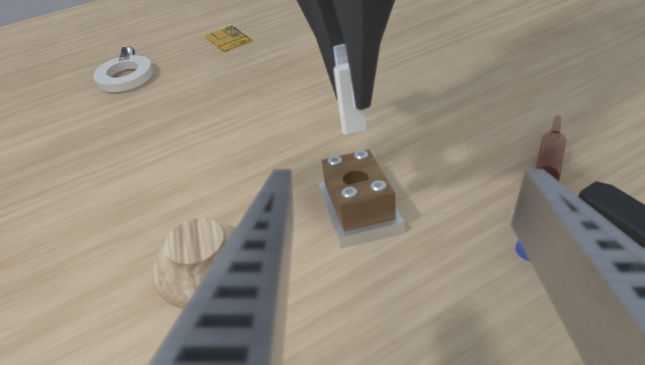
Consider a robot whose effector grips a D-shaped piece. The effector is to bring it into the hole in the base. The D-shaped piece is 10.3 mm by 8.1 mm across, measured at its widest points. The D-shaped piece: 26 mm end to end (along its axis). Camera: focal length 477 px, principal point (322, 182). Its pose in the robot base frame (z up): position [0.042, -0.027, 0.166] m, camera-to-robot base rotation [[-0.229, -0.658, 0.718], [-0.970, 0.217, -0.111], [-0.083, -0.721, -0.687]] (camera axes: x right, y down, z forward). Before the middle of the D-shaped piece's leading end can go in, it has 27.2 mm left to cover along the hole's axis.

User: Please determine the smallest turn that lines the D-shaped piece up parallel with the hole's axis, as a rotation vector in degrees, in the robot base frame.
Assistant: [0, -8, 0]
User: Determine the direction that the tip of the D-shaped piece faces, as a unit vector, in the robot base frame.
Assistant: [-0.28, 0.00, -0.96]
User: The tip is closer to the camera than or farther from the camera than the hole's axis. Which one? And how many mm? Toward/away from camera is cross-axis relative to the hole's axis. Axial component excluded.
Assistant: closer, 5.4 mm
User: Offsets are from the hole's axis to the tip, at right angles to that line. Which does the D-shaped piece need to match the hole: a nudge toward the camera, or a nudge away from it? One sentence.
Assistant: It needs a nudge away from the camera.
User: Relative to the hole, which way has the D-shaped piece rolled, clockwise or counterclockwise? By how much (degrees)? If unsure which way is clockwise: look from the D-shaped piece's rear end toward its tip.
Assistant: counterclockwise, 1°
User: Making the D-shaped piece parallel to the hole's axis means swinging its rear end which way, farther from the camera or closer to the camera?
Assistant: closer
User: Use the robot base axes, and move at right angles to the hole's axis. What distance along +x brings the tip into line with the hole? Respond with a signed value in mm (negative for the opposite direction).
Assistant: 5.5
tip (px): (354, 130)
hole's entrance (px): (355, 178)
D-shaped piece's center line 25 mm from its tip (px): (347, 70)
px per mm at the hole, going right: 2.2
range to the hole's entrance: 21.4 cm
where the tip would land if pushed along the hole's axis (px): (359, 184)
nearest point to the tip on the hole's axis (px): (350, 124)
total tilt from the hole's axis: 8°
